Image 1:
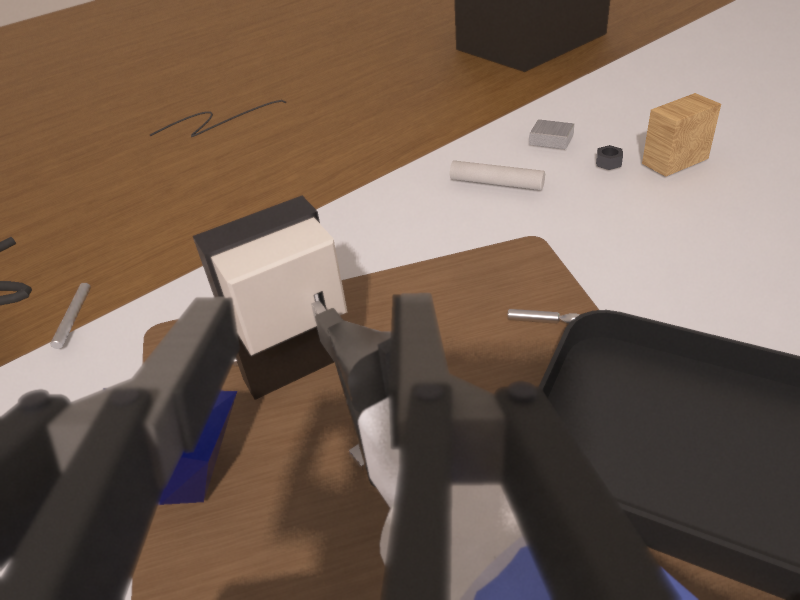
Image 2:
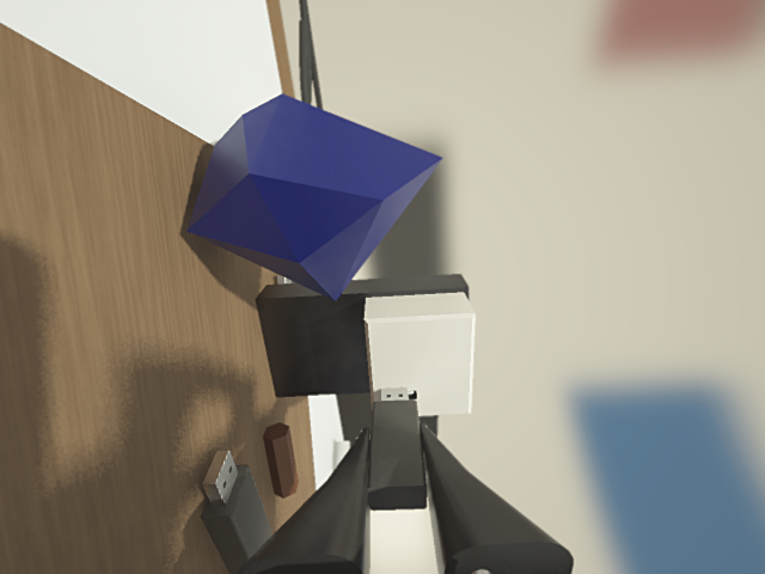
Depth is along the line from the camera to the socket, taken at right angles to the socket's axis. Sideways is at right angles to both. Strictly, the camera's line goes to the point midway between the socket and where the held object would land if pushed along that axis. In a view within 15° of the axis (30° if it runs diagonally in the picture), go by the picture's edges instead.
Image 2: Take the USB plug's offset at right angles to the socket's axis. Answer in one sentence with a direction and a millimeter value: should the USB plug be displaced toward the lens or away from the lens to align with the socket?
It should be displaced 3 mm away from the lens.

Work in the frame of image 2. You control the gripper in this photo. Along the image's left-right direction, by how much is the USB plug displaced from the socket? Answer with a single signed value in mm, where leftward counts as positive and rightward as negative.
+4 mm

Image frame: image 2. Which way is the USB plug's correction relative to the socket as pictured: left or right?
Right

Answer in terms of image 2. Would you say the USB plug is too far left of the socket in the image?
Yes
